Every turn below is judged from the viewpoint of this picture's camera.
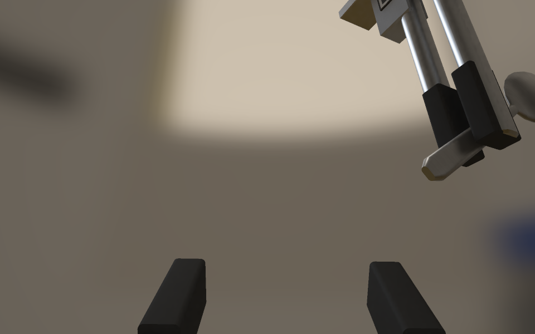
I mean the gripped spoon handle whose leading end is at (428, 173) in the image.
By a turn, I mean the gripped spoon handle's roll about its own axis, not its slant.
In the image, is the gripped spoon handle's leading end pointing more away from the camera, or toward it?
toward
